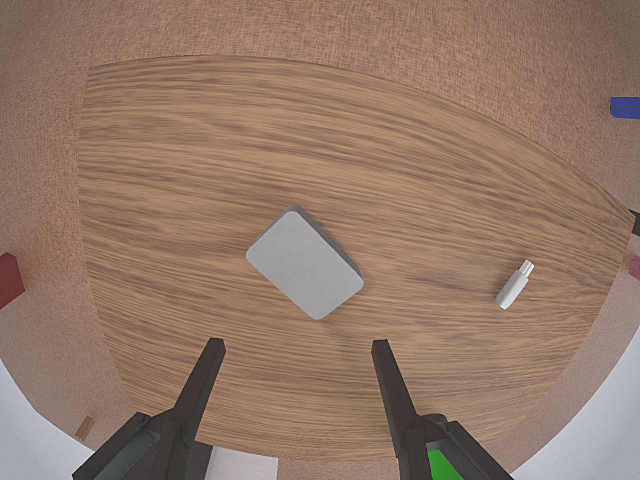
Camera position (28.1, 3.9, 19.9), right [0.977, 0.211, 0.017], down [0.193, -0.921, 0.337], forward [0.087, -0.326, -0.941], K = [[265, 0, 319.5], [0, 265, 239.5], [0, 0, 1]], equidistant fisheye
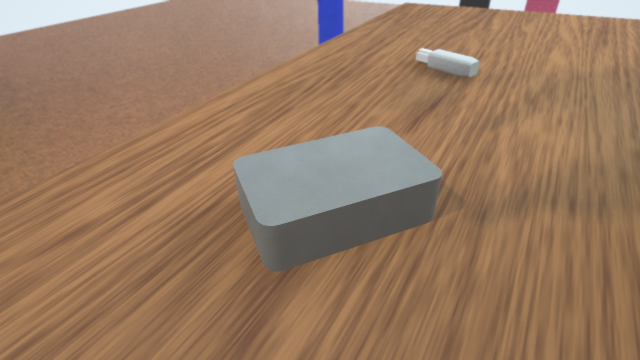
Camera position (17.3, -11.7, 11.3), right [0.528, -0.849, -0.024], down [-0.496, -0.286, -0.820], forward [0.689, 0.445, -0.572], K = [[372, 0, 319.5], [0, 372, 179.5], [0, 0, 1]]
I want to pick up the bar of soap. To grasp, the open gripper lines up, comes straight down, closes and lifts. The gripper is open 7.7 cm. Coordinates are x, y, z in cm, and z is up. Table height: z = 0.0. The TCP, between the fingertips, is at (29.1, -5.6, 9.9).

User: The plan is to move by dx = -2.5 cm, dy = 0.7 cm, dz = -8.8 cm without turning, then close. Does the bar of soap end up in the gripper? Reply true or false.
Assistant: false
